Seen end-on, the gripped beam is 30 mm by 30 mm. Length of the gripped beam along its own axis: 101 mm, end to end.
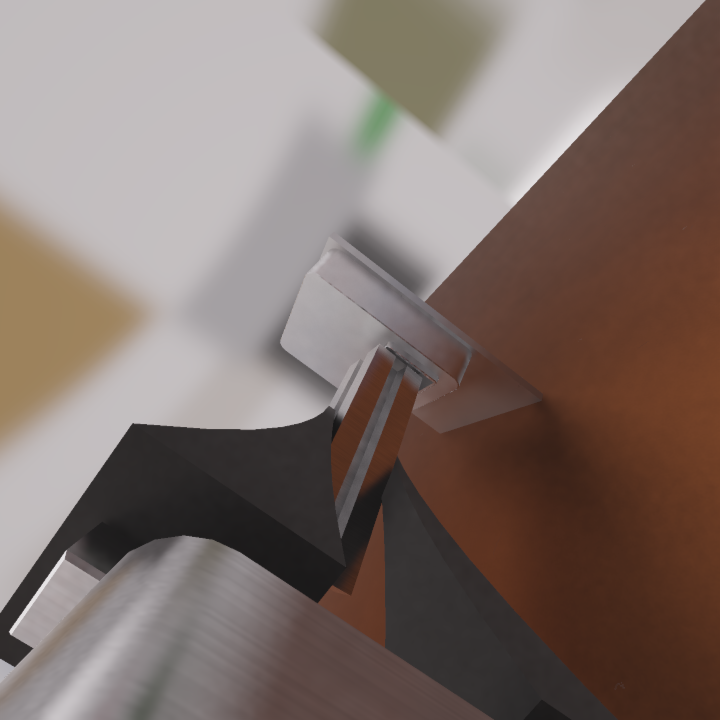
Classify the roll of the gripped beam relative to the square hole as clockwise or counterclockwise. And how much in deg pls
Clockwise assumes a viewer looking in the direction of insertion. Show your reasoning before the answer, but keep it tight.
Across its tip, its midline runs from (364, 355) to (404, 387)
Matched to the square hole, that would run from (362, 357) to (406, 386)
So it's rolled about 7° clockwise
=> 7° clockwise

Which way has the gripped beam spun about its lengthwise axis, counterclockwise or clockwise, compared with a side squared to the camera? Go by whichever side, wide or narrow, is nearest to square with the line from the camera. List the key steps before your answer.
Across its tip, its midline runs from (364, 355) to (404, 387)
Square to the camera, that would run from (359, 361) to (409, 383)
So it's rolled about 23° clockwise
=> Clockwise

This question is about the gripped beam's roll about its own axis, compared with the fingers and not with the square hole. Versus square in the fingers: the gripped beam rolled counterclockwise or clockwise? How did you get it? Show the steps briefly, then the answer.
Across its tip, its midline runs from (364, 355) to (404, 387)
Square in the fingers, that would run from (362, 357) to (406, 386)
So it's rolled about 7° clockwise
=> Clockwise

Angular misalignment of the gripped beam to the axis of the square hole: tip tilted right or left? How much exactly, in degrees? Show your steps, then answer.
Tip at (384, 372)
50 mm back along its center line: (350, 449)
If it were straight, that would be at (338, 448)
The difference has a component of 10.9 px right
At about 2.15 px/mm, that's 10.9 / 2.15 = 5.1 mm
Its back end leans asin(5.1 / 50) = 6° that way, so its tip points left
=> 6° left

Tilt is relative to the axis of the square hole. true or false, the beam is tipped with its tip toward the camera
false

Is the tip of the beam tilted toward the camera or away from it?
away

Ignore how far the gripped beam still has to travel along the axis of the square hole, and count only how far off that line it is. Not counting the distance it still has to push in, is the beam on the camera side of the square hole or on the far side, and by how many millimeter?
On the camera side, 2.3 mm.

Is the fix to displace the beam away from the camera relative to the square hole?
Yes

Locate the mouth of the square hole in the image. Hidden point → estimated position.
(397, 375)

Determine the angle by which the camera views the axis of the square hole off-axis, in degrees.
58

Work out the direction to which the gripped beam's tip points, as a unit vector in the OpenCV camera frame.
[0.36, -0.69, 0.63]

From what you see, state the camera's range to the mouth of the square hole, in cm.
18.8 cm

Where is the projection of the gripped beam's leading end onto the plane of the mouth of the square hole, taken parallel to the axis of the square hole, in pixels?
(387, 367)

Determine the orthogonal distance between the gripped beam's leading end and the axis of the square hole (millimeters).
7.5
